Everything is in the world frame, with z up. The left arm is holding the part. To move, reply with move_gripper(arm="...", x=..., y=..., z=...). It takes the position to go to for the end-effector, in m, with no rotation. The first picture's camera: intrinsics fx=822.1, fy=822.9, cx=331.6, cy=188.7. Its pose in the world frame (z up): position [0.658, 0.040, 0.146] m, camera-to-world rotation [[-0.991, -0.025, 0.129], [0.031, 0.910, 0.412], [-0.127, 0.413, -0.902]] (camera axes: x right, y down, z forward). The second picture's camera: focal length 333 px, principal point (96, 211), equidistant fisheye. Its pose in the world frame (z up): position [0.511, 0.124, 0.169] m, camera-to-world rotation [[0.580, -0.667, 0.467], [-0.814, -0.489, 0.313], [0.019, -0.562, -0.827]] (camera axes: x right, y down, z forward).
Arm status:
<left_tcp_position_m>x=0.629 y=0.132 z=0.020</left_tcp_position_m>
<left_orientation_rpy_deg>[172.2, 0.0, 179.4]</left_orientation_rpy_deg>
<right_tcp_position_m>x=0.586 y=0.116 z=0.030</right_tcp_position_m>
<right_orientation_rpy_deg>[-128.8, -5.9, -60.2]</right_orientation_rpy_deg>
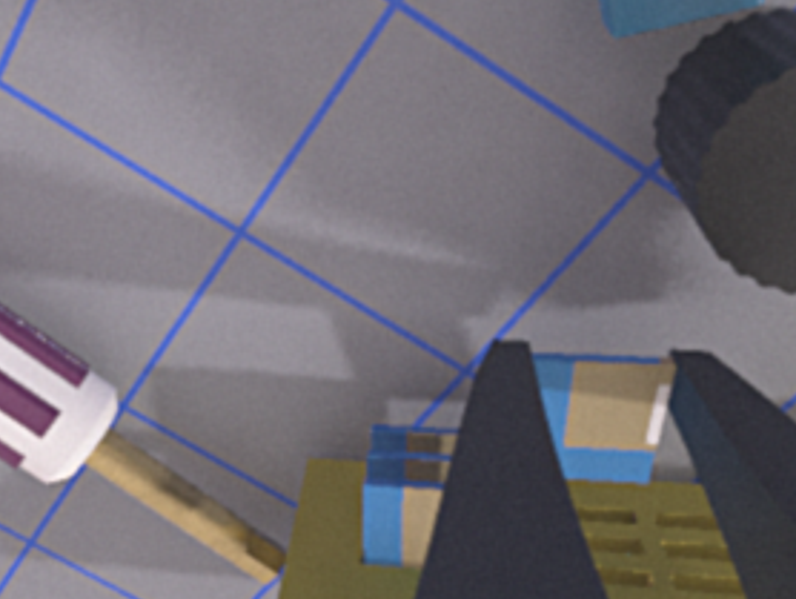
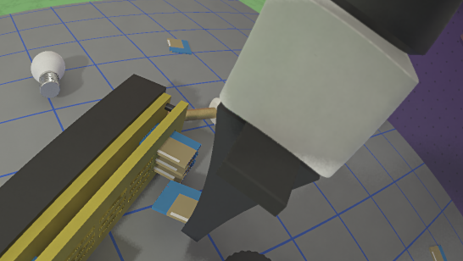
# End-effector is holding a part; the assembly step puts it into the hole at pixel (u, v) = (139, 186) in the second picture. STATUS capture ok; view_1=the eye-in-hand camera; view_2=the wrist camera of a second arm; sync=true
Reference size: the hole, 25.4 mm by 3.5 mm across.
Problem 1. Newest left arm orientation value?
[172.2, 0.0, 179.4]
